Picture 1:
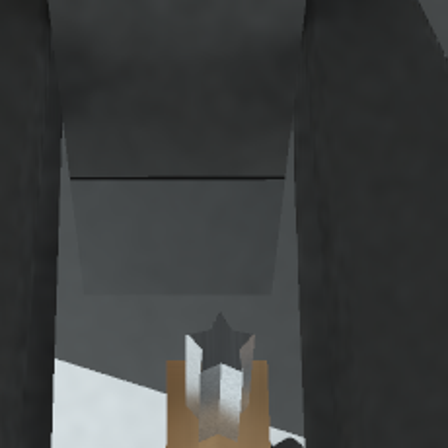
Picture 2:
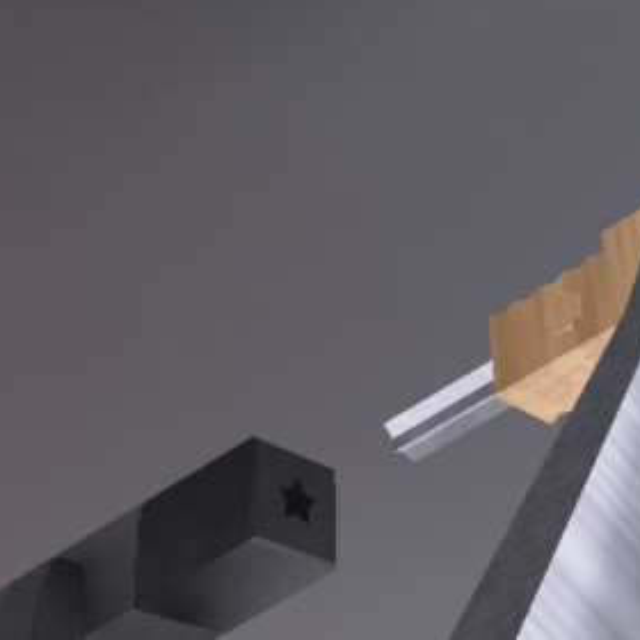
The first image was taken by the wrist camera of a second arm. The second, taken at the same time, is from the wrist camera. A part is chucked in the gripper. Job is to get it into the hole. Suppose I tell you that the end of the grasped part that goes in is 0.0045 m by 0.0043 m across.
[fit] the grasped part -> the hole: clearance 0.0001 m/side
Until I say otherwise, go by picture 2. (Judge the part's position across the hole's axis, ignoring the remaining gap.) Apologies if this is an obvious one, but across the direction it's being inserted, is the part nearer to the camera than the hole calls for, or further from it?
nearer
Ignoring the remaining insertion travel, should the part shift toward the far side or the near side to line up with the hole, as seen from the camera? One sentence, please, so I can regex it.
It should shift toward the far side.
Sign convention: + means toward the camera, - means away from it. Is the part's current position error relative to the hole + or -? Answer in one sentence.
The error is +.
